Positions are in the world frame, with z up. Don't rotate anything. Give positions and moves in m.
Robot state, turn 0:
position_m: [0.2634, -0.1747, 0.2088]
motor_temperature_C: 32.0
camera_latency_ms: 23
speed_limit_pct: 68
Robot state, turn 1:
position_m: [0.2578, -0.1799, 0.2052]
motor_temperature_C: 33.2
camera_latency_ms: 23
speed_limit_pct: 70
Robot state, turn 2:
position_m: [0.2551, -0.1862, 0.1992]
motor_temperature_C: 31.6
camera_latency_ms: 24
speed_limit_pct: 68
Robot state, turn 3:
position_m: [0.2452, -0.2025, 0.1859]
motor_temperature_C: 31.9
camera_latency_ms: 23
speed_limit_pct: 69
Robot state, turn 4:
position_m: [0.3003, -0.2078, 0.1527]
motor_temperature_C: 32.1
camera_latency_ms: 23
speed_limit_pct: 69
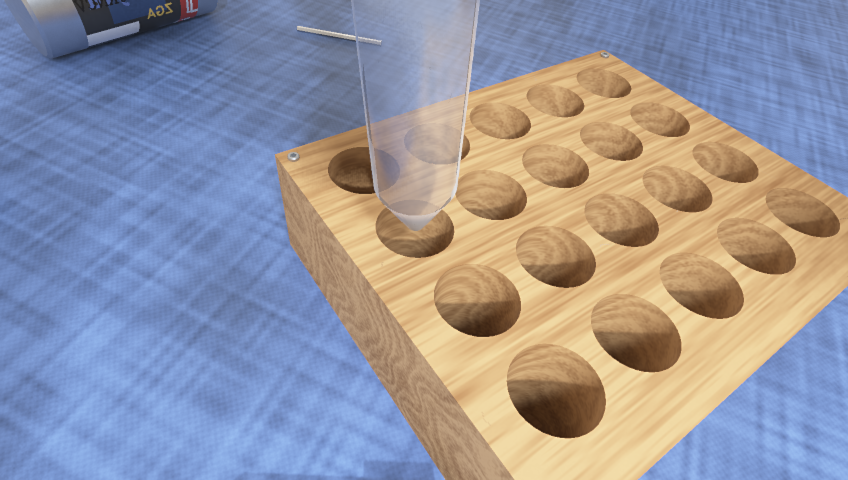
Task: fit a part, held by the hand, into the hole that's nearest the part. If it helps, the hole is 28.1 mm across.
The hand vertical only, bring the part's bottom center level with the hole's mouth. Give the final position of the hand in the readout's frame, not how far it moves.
[0.3003, -0.2078, 0.1499]
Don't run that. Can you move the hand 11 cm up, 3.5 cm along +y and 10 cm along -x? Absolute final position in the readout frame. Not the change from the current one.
[0.2003, -0.1728, 0.2627]
